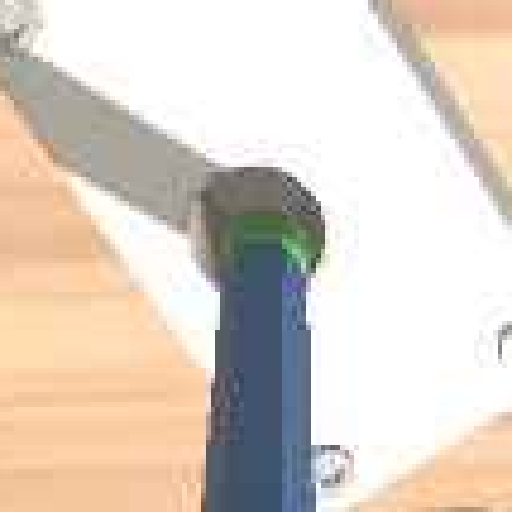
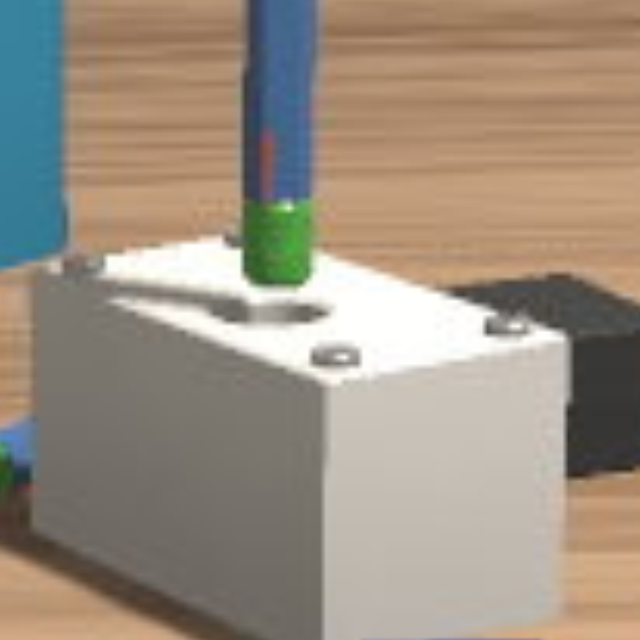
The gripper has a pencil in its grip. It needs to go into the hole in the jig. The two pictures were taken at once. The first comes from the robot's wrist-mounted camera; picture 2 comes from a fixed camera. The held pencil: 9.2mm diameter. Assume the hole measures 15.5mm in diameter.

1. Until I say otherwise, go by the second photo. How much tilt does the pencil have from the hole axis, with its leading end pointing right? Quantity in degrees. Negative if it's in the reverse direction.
-0.2
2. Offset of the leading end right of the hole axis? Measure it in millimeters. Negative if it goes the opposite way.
+1.0
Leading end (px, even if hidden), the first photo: x=265, y=247
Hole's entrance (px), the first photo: x=256, y=236
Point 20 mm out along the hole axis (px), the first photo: x=253, y=291
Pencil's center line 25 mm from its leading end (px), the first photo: x=263, y=319
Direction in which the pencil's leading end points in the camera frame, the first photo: [-0.01, -0.51, 0.86]
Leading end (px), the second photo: x=277, y=282
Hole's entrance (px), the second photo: x=269, y=309
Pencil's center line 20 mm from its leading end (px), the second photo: x=279, y=134
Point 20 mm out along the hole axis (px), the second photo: x=270, y=161
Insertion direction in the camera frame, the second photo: [0.04, 0.94, 0.33]
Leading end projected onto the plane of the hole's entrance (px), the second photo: x=277, y=309
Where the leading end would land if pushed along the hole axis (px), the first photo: x=265, y=237
